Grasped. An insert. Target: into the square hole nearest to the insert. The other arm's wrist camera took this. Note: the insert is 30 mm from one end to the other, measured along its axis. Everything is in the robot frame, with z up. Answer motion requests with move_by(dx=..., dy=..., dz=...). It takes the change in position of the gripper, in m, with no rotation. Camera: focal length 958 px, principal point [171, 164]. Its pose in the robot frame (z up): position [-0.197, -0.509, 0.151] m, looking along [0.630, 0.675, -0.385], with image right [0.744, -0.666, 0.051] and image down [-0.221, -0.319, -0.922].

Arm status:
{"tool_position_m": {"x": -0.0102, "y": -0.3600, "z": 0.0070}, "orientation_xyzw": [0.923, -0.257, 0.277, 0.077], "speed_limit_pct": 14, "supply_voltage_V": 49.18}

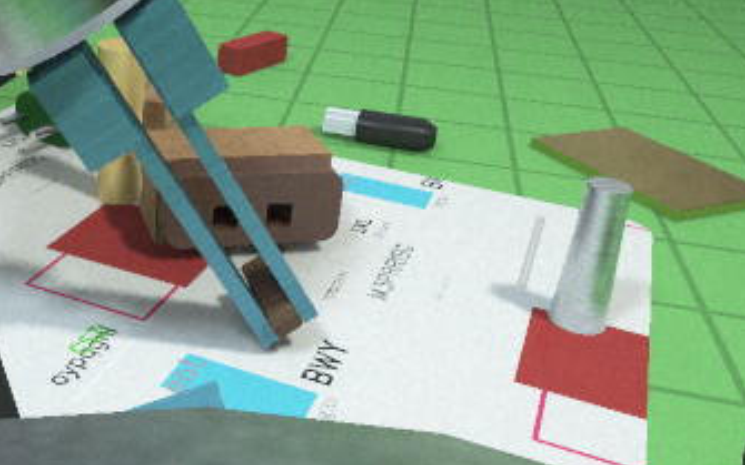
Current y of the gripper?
-0.3600
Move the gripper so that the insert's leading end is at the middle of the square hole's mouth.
move_by(dx=0.0118, dy=0.0255, dz=0.0037)
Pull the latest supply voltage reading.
49.18 V
